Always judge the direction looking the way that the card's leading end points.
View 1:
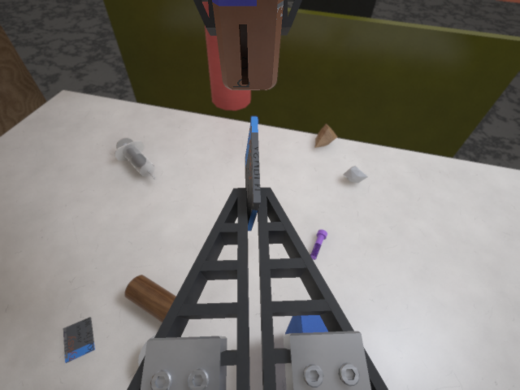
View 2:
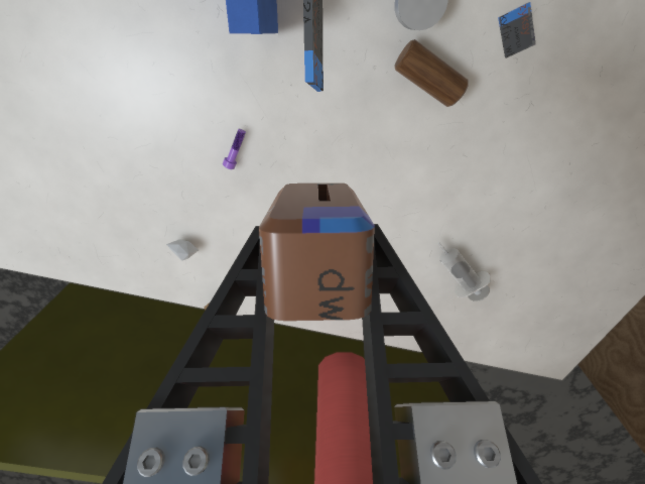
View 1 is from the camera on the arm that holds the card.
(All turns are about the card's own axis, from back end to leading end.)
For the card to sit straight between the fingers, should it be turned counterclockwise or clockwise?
counterclockwise

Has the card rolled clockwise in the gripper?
yes
